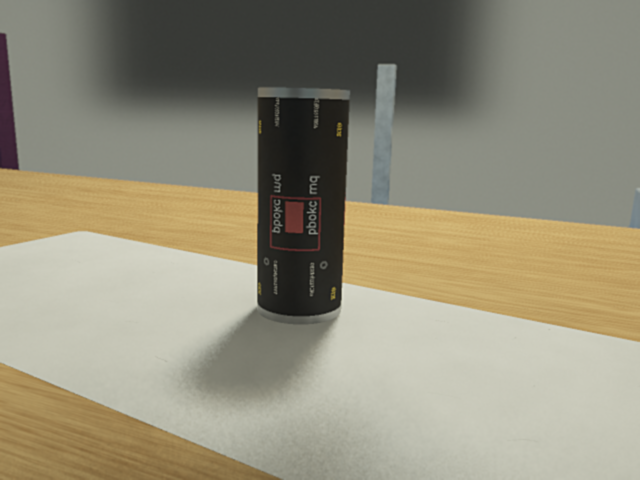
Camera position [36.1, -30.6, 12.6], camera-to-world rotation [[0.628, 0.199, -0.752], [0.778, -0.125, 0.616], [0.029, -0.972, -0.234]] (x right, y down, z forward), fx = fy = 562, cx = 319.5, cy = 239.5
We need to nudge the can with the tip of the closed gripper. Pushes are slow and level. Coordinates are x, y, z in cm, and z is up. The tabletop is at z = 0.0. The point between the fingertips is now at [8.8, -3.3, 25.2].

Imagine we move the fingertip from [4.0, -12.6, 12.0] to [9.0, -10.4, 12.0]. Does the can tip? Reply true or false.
true
